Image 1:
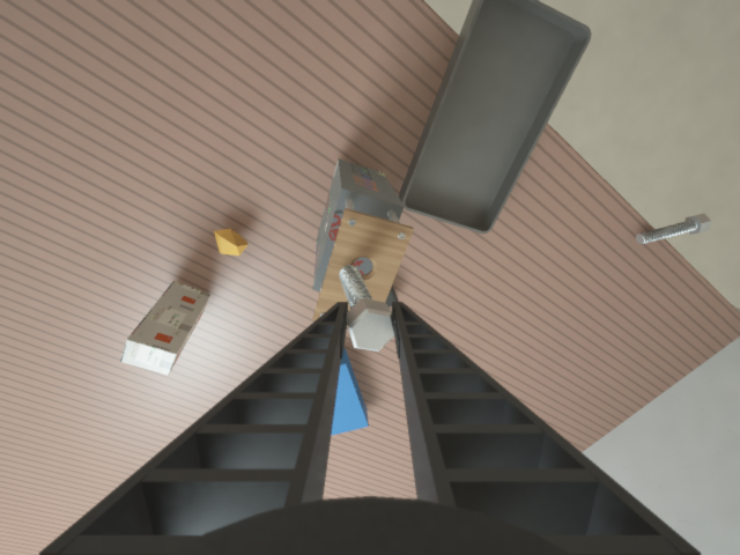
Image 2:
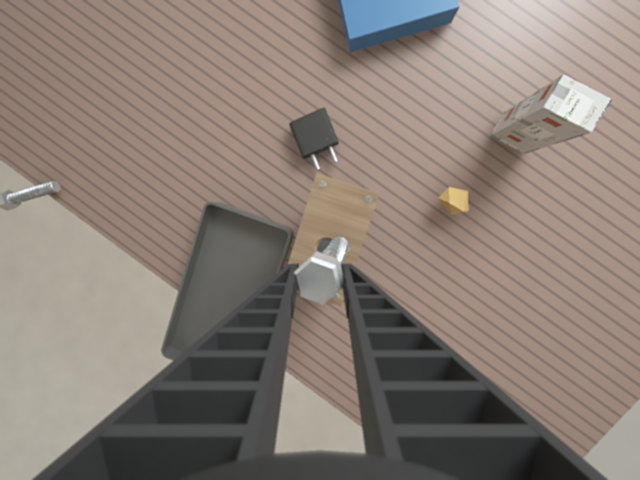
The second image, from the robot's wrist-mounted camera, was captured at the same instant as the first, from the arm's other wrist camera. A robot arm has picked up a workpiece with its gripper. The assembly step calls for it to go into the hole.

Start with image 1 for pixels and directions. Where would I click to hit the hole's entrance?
(363, 268)
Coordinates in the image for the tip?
(349, 274)
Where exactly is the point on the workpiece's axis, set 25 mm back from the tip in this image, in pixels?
(356, 291)
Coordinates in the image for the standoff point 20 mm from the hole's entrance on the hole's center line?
(366, 285)
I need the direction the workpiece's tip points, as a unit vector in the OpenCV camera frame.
[-0.20, -0.36, 0.91]
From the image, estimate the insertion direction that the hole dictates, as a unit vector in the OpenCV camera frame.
[-0.10, -0.47, 0.87]
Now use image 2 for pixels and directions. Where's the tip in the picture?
(339, 246)
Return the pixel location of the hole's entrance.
(326, 250)
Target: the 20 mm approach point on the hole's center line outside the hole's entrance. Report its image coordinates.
(323, 254)
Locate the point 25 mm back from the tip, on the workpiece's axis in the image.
(333, 256)
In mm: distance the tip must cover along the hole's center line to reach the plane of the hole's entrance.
1.0 mm
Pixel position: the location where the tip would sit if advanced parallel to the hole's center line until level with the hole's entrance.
(340, 246)
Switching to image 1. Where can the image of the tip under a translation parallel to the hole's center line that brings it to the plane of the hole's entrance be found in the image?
(349, 273)
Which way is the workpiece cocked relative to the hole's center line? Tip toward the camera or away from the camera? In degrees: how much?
6° away
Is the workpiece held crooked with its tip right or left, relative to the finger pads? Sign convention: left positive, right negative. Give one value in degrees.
12
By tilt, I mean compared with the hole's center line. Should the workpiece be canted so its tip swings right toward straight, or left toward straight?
Right
